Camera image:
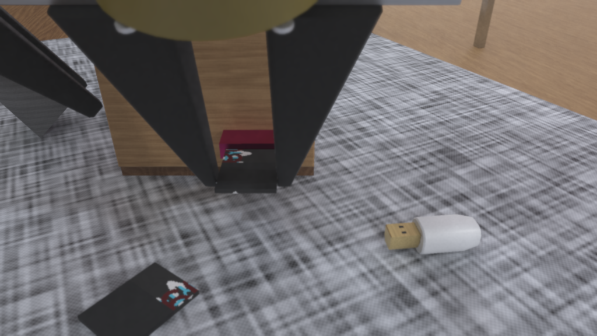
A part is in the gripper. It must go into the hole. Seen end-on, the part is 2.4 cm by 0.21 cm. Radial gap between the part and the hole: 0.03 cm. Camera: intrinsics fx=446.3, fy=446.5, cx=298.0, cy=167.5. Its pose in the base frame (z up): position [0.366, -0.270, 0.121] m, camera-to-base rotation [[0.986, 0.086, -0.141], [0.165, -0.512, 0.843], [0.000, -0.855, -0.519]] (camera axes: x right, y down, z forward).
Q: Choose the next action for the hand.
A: It's lined up and straight, so guide it straight in.

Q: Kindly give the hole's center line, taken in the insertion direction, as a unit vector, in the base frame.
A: [-0.17, 0.99, 0.00]

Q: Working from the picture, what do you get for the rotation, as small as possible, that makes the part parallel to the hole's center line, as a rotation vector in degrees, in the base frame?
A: [0, 0, 0]
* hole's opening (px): (252, 151)
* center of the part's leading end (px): (252, 151)
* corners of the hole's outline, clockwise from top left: (225, 148), (279, 148), (280, 153), (225, 153)
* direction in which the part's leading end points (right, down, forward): [0.00, -0.52, 0.85]
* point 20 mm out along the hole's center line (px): (248, 174)
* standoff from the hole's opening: 0.2 mm
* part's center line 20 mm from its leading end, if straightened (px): (248, 174)
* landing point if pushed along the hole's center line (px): (252, 151)
